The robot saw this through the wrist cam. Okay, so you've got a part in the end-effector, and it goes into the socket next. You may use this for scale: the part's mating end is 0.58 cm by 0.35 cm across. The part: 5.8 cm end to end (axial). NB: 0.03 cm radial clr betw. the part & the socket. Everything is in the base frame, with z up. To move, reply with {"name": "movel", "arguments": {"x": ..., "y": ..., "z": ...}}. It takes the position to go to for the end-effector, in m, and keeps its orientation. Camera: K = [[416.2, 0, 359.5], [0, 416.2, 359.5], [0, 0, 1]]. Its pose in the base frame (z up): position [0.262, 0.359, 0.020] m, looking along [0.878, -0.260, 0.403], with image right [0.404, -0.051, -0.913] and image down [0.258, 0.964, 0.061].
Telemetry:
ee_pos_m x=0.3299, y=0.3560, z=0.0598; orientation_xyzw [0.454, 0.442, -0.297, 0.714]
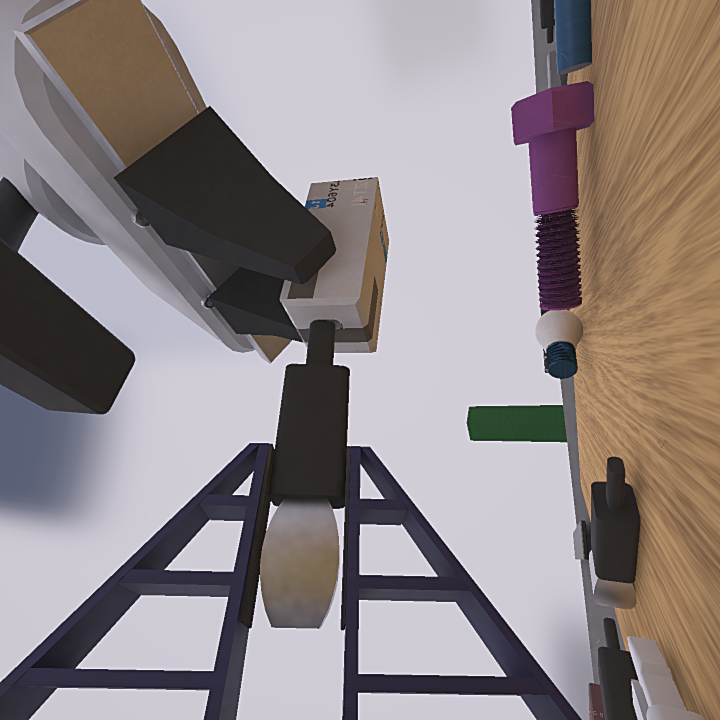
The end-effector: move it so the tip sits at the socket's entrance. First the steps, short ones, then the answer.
Now at x=0.3299, y=0.3560, z=0.0598
Move by x=0.0009, y=-0.0002, z=-0.0007
x: 0.3299 + 0.0009 = 0.3308
y: 0.3560 - 0.0002 = 0.3558
z: 0.0598 - 0.0007 = 0.0591
Answer: {"name": "movel", "arguments": {"x": 0.3308, "y": 0.3558, "z": 0.0591}}
